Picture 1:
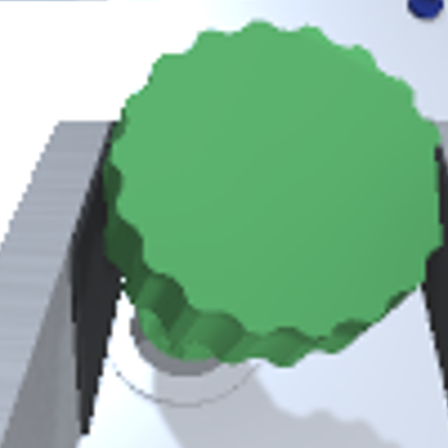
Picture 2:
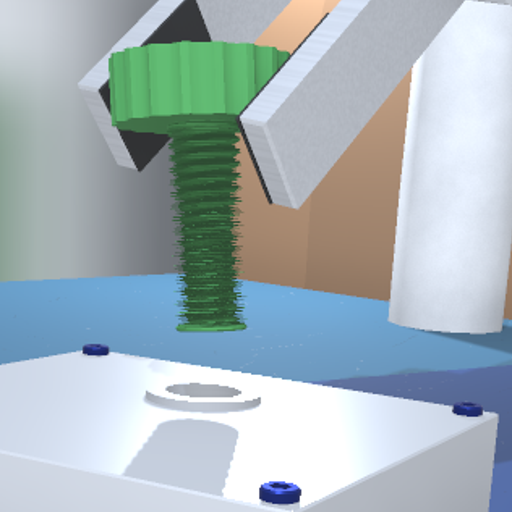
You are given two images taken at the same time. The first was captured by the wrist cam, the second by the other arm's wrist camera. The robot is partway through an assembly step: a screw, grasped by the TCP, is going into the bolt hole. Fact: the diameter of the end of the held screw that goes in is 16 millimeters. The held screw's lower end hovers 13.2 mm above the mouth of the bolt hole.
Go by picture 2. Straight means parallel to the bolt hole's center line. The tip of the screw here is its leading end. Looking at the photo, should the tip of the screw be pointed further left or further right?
It should be pointed further left.
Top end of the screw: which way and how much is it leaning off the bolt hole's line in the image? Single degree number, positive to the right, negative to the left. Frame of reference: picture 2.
-5°
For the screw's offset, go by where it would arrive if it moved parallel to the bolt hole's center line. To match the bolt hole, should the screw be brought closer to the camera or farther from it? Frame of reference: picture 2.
Closer
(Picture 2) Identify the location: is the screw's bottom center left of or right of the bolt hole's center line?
Right
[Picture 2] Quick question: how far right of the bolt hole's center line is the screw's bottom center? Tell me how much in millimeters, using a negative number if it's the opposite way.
1.1
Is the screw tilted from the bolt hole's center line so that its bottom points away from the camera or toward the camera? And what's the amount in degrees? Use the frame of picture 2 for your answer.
Toward, 5°
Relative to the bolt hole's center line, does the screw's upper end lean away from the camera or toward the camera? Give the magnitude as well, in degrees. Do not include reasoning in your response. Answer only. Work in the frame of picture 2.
Away, 5°
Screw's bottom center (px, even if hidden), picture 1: (188, 313)
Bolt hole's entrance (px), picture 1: (183, 327)
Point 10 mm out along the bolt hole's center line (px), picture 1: (187, 309)
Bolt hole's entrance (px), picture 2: (203, 390)
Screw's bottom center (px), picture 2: (211, 330)
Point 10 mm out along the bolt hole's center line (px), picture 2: (206, 345)
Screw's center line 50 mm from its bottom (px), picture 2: (202, 93)
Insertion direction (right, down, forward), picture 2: [-0.07, 0.97, 0.23]
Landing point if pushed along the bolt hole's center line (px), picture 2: (208, 389)
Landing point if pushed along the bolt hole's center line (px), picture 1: (183, 337)
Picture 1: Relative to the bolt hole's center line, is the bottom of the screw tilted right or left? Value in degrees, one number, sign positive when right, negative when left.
-7
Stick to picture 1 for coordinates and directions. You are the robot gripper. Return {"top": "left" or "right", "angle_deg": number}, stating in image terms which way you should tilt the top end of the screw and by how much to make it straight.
{"top": "left", "angle_deg": 7}
